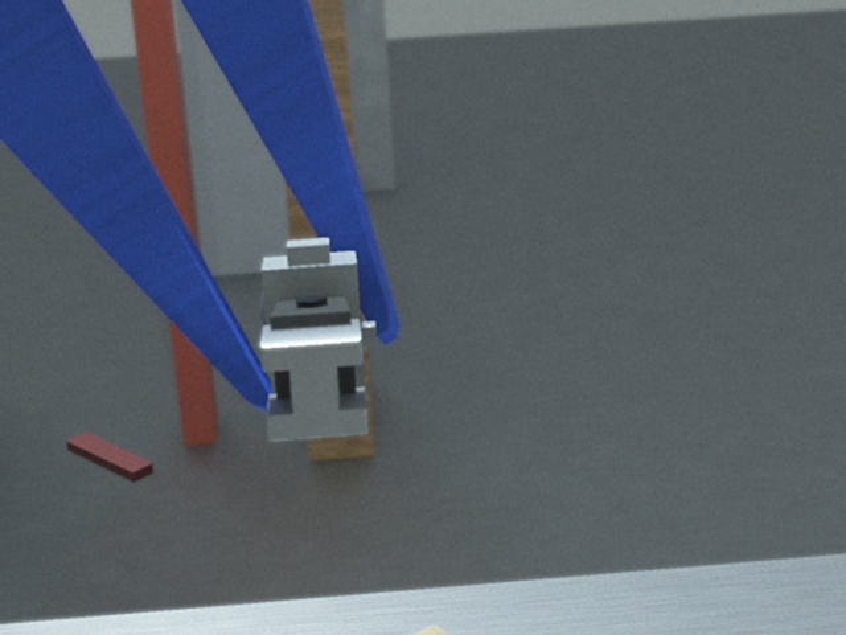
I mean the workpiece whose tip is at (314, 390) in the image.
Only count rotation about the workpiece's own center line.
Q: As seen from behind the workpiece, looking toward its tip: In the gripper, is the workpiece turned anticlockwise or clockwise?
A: anticlockwise

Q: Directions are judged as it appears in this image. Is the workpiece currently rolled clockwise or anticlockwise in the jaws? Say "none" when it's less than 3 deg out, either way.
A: clockwise

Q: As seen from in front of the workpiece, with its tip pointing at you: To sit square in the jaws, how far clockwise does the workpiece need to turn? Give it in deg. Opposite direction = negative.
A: -28

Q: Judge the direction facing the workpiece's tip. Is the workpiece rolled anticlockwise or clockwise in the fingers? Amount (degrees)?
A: 28 deg clockwise
